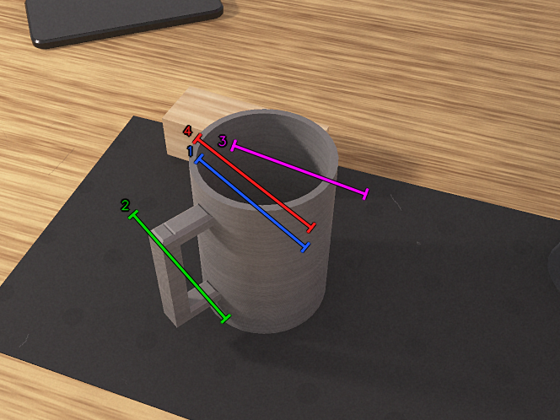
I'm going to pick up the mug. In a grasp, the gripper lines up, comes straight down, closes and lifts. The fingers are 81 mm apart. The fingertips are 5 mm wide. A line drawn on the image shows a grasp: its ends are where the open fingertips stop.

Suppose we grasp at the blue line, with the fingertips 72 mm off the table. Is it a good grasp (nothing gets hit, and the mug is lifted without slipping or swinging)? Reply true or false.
true
